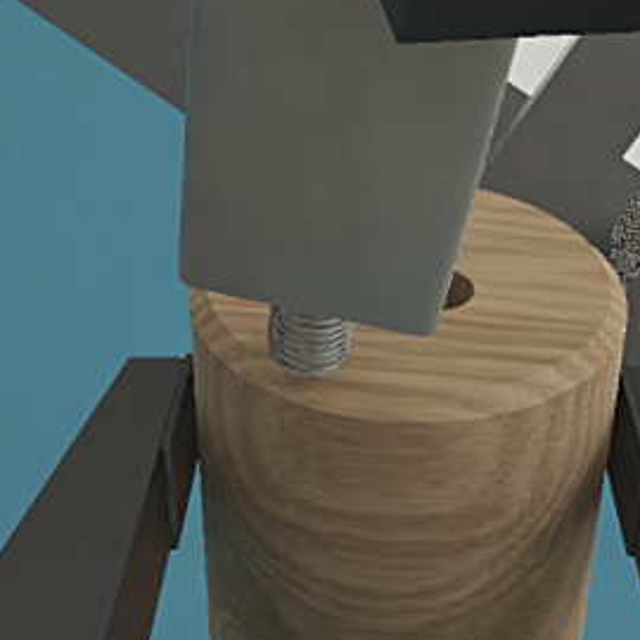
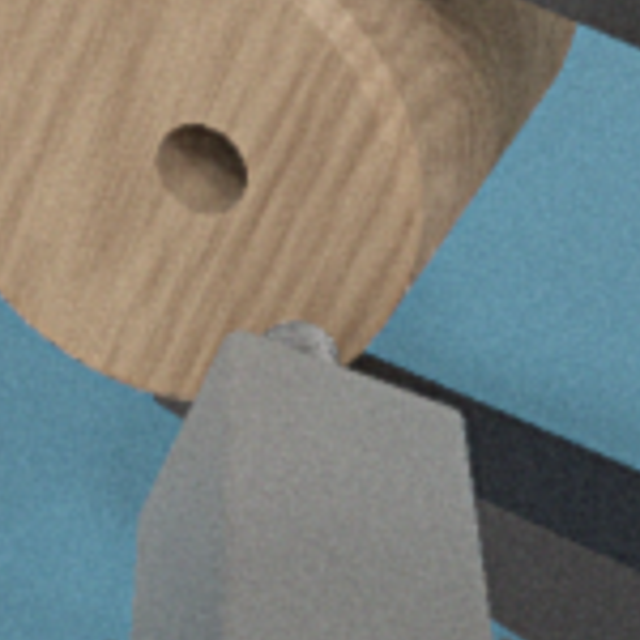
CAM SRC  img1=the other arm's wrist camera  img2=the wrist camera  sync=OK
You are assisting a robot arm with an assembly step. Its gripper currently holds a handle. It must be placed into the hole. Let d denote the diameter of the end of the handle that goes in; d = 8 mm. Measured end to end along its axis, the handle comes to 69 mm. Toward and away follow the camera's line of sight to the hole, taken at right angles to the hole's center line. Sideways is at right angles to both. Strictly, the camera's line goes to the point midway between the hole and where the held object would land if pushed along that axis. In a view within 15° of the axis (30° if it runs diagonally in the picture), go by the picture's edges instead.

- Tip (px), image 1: (308, 343)
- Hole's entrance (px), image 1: (434, 288)
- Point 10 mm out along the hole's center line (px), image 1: (438, 205)
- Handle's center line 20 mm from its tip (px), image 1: (331, 204)
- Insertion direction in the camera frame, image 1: [-0.03, 0.91, 0.42]
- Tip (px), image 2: (294, 357)
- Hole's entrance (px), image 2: (201, 169)
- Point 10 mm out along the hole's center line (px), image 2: (153, 217)
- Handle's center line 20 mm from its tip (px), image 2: (299, 480)
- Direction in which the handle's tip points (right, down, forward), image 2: [-0.04, -0.47, 0.88]
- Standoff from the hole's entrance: 1.9 mm
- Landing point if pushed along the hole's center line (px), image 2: (302, 347)
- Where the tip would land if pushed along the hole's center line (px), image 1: (308, 360)
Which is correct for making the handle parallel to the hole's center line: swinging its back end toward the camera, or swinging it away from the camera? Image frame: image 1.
Away
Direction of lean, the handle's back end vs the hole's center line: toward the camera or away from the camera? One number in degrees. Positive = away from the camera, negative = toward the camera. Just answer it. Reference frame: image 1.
-21
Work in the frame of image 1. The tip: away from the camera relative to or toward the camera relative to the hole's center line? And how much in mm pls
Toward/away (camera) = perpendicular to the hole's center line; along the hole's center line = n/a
13.5 mm toward
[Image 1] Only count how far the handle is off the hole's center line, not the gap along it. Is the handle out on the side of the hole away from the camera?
No
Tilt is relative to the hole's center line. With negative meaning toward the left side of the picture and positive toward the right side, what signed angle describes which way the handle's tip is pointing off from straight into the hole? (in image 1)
-7°
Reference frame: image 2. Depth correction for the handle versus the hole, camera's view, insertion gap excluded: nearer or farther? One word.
nearer
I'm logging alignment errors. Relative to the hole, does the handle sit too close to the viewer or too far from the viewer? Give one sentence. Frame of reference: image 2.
It sits too far from the viewer.
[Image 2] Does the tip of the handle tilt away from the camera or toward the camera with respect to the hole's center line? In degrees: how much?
14 degrees away
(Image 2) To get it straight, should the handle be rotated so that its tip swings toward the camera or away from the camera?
Toward the camera
